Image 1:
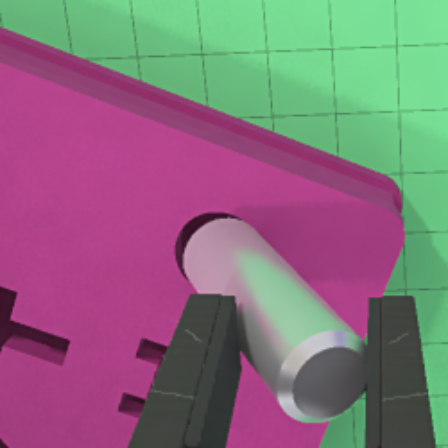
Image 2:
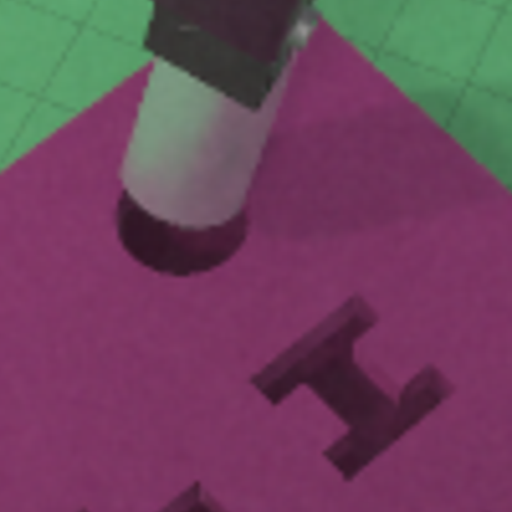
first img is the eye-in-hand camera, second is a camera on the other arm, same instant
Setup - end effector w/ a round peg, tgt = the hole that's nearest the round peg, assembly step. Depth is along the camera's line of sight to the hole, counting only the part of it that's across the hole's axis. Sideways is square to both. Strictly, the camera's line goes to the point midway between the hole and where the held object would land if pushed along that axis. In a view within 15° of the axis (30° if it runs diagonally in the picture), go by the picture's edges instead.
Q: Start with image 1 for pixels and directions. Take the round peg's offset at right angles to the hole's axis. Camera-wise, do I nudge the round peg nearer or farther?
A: farther
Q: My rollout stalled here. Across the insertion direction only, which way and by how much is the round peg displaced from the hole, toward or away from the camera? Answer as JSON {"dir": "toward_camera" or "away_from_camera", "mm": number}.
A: {"dir": "toward_camera", "mm": 1}
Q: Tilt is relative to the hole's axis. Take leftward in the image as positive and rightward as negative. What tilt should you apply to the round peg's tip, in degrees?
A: -26°
